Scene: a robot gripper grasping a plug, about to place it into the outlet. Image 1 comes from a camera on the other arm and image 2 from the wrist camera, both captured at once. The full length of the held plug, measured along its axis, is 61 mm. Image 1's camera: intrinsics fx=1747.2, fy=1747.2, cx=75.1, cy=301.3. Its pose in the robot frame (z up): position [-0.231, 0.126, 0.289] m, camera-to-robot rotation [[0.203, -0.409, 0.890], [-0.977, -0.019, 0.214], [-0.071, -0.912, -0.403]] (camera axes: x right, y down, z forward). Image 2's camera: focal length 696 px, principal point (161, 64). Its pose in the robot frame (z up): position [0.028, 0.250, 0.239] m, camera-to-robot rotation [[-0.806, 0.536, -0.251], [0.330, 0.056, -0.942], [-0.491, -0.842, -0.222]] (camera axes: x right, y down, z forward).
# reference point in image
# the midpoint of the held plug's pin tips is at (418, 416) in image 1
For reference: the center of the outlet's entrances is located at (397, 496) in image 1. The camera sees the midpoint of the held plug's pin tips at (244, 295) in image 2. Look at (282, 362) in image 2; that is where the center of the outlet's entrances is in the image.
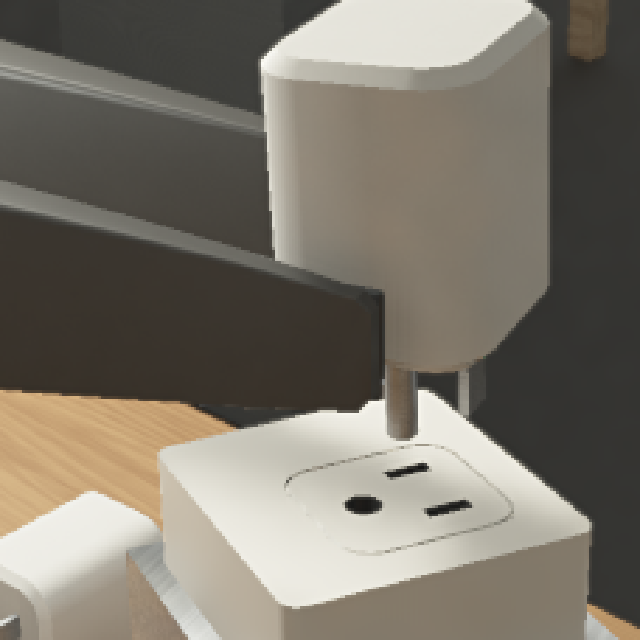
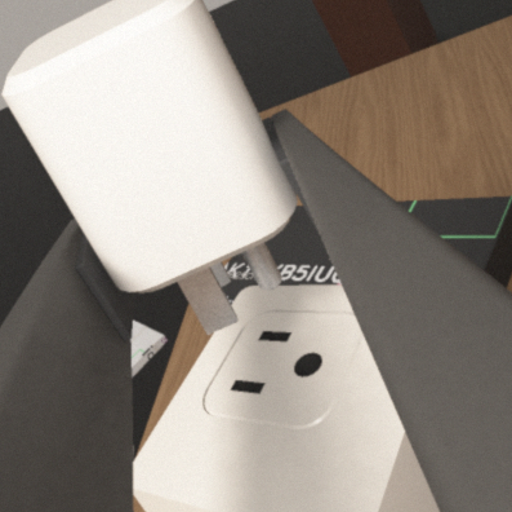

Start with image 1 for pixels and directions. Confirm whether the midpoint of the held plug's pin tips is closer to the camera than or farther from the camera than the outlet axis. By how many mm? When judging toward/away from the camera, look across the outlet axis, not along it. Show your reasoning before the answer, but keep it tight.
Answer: Image 1: tip at (418, 416), outlet at (397, 496)
Image 2: tip at (244, 295), outlet at (282, 362)
Let g be the gap along the axis, d the offset away from image 1's camera, and s the offset to the right in image 1
s ≈ 3.1 mm
In image 1 it looks 12.0 mm out along the axis: 0.86 g + 0.51 d = 12.0
In image 2 it looks 0.3 mm across the axis (right is positive): -0.98 d - 0.21 s = 0.3
Solving: g = 14.5 mm, d = -1.0 mm
So: Closer, 1.0 mm
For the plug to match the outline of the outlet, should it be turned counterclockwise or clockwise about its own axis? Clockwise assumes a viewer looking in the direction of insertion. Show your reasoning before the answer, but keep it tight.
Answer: Across its tip, its midline runs from (375, 407) to (463, 425)
Matched to the outlet, that would run from (396, 396) to (442, 437)
So it's rolled about 37° counterclockwise
So: Clockwise
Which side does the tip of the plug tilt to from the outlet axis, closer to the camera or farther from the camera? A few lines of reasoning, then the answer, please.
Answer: If it were straight, the plug would be seen about 62° from end-on
It's seen about 60° from end-on
Its top leans 62 - 60 = 2° closer to the camera, so its tip points farther from the camera
So: Farther
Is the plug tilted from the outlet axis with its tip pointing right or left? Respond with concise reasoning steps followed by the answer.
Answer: Tip at (418, 416)
50 mm back along its center line: (407, 100)
If it were straight, that would be at (422, 95)
The difference has a component of 14.3 px left
At about 7.38 px/mm, that's 14.3 / 7.38 = 1.9 mm
Its top leans asin(1.9 / 50) = 2° that way, so its tip points right
So: Right
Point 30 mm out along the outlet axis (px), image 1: (398, 319)
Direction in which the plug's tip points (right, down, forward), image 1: [0.11, 0.90, 0.43]
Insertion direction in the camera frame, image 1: [0.07, 0.91, 0.40]
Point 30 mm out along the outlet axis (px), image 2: (208, 240)
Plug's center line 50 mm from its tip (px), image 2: (124, 74)
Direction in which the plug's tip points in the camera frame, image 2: [0.45, 0.86, 0.25]
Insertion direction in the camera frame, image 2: [0.49, 0.84, 0.22]
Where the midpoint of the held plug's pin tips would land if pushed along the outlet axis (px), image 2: (278, 352)
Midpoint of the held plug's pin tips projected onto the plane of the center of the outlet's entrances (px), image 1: (418, 500)
